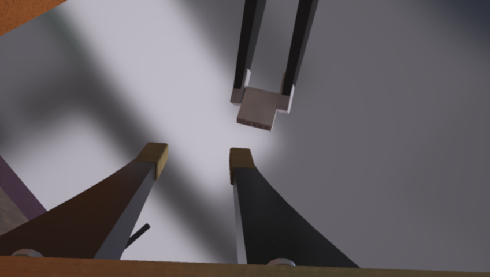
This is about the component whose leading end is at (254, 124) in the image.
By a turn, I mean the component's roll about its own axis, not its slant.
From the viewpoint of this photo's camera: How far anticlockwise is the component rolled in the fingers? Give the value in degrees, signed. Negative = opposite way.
-11.5

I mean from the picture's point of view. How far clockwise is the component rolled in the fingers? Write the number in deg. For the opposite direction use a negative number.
11.5

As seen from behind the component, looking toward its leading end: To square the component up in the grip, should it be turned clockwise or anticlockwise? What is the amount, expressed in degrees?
Clockwise, 11.5°

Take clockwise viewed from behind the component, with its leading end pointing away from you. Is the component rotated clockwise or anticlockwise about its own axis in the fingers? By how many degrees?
Anticlockwise, 11.5°
